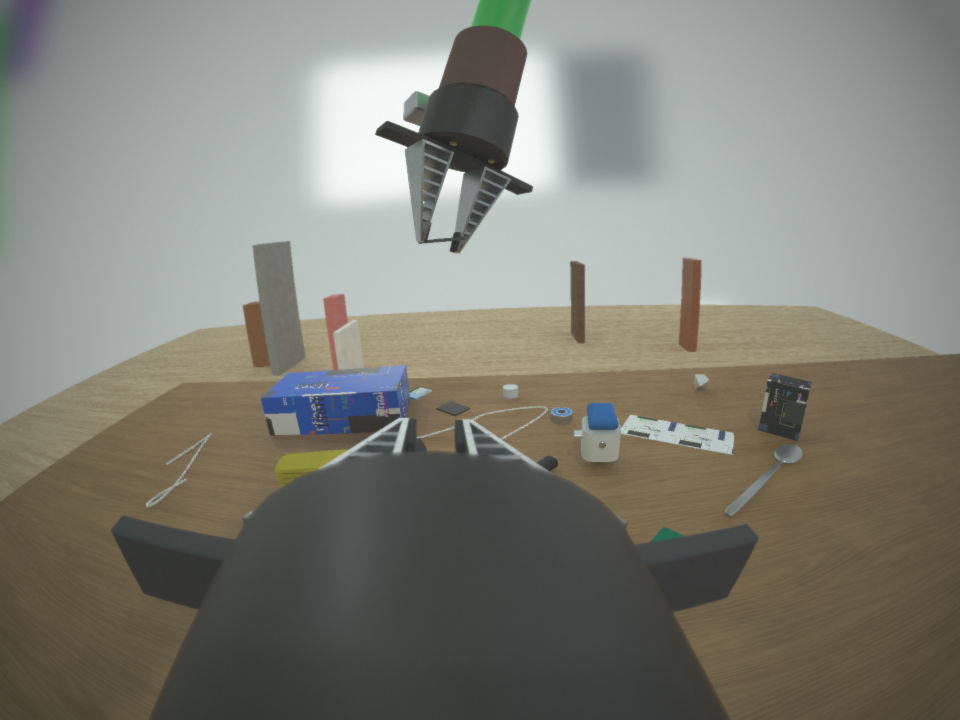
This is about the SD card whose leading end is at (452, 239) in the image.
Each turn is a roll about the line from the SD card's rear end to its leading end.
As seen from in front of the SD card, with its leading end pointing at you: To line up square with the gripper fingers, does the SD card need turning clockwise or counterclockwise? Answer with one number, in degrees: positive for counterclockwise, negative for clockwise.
-20
